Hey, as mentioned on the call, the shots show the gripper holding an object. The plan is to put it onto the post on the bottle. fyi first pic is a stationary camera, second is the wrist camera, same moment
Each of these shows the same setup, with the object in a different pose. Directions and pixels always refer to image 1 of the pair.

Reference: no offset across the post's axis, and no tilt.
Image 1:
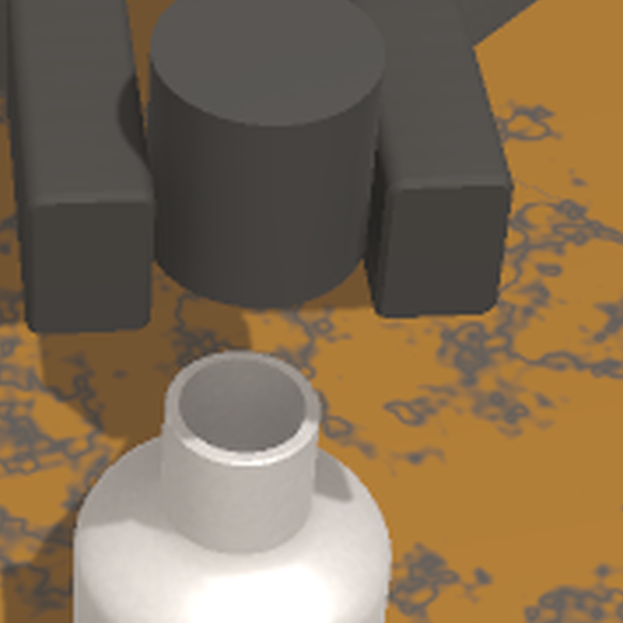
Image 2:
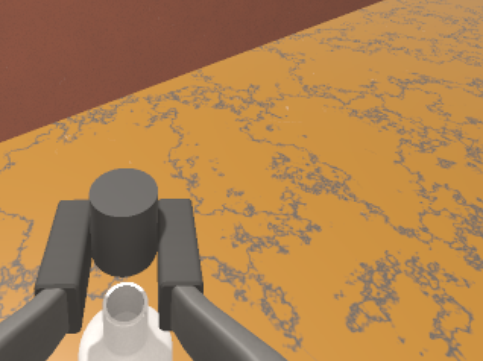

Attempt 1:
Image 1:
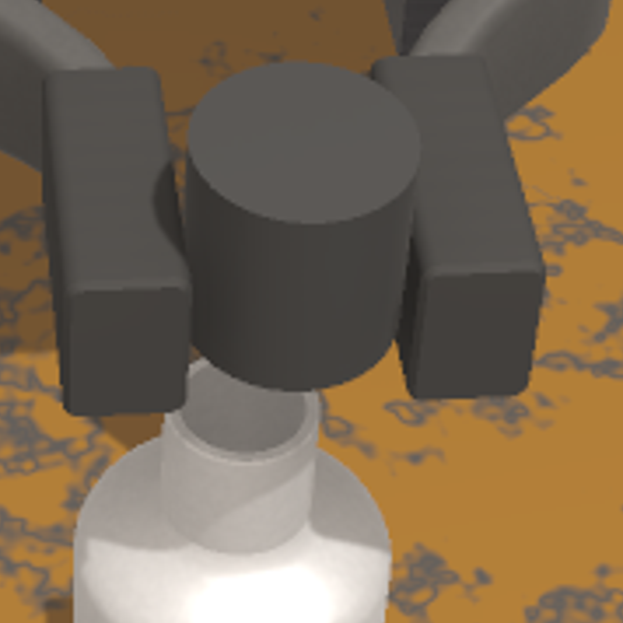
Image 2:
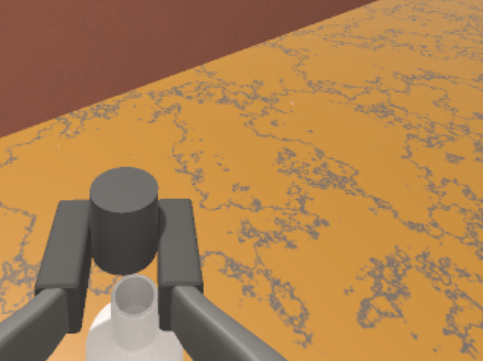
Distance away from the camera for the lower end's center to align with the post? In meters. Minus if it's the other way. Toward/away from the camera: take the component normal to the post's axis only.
0.0020
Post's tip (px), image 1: (242, 405)

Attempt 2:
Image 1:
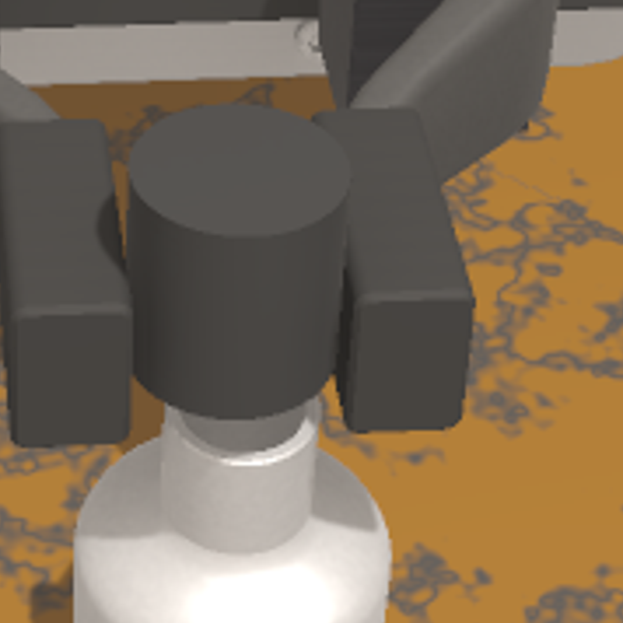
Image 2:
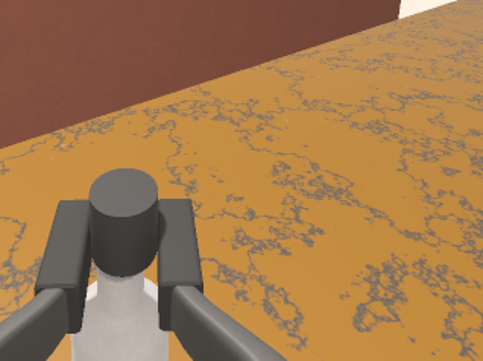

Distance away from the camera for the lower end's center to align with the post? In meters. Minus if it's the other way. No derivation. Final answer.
-0.0008
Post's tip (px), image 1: (242, 405)

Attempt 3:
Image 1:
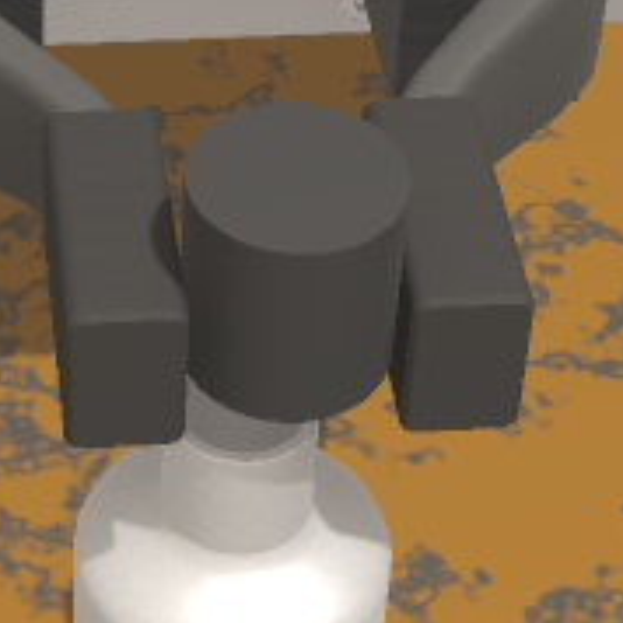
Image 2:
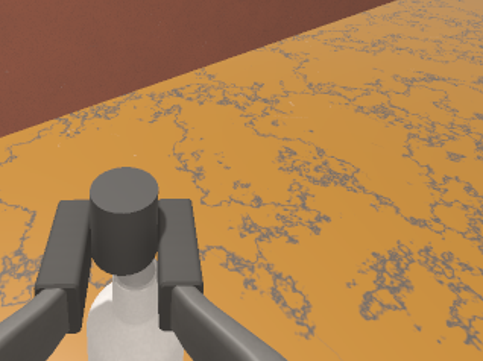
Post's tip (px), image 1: (242, 405)

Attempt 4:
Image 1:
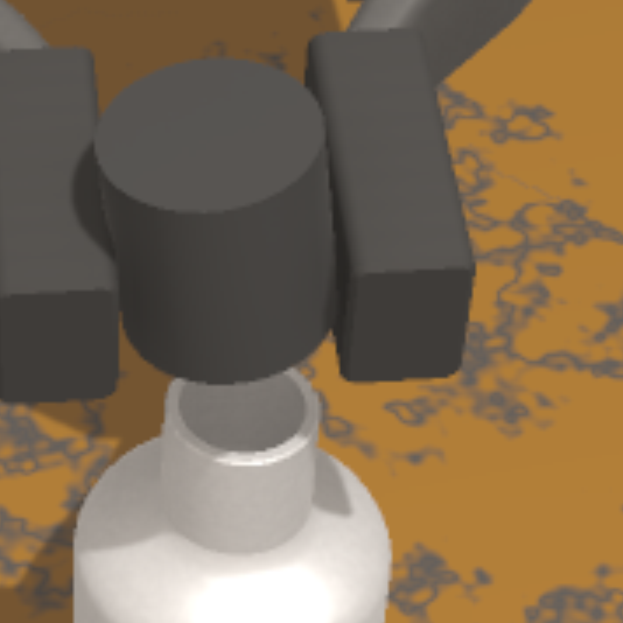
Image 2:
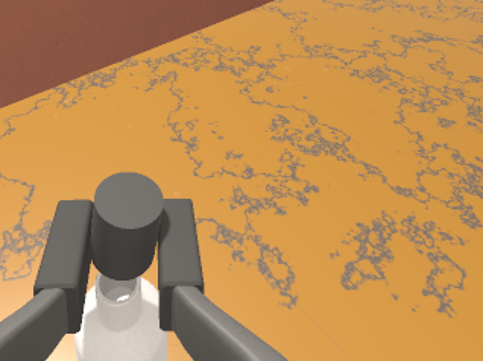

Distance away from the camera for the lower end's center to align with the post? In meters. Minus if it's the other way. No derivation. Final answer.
0.0008
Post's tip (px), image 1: (242, 405)
